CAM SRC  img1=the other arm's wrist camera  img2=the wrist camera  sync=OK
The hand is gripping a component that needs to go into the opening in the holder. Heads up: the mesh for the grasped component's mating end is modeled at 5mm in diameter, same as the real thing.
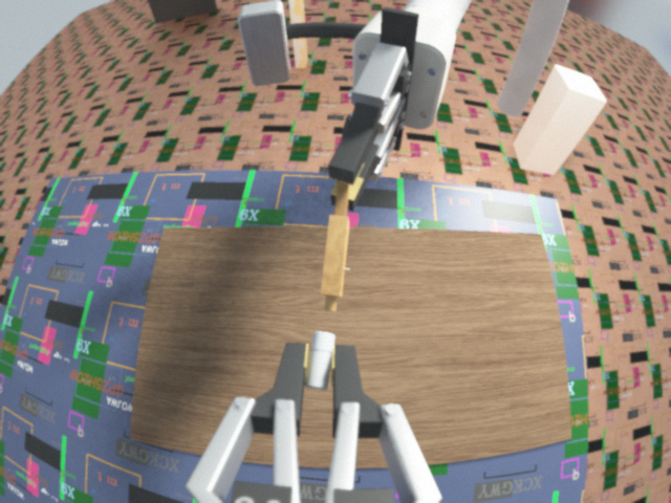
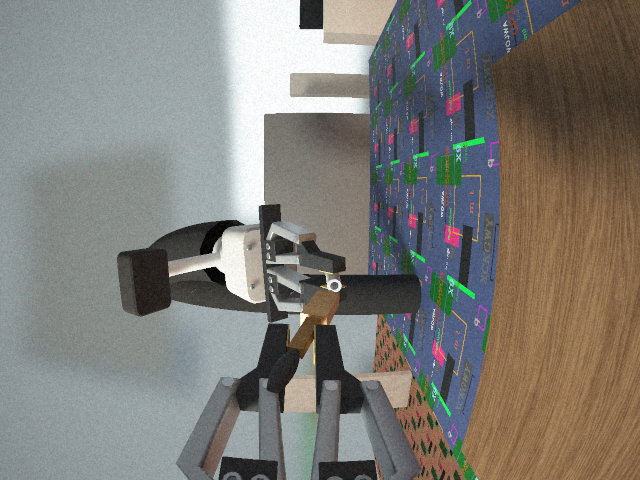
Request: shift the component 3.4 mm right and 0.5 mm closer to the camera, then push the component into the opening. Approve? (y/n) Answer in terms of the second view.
No. Swing the component's tail end 15 degrees right and 4 degrees farther from the camera, pivoting on its tip. Then make that move, and push it straight in.
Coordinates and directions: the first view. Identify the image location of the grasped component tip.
[329, 310]
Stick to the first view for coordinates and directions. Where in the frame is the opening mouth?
[324, 334]
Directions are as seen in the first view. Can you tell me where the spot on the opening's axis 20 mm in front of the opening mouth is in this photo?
[330, 291]
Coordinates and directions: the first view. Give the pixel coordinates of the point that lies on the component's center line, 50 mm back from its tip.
[342, 201]
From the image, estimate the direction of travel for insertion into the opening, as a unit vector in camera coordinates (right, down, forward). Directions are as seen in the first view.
[-0.14, 0.90, -0.42]
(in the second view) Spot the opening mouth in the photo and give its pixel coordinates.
[334, 285]
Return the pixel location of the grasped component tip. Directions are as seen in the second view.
[330, 293]
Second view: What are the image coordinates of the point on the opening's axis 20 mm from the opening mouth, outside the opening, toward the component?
[337, 298]
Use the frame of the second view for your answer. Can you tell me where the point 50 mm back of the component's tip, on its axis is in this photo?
[308, 330]
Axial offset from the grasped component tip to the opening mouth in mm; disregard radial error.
9.9 mm
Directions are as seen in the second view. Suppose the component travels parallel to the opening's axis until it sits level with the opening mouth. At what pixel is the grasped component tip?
[329, 287]
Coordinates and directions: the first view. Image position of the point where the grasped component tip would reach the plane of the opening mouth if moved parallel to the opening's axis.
[326, 333]
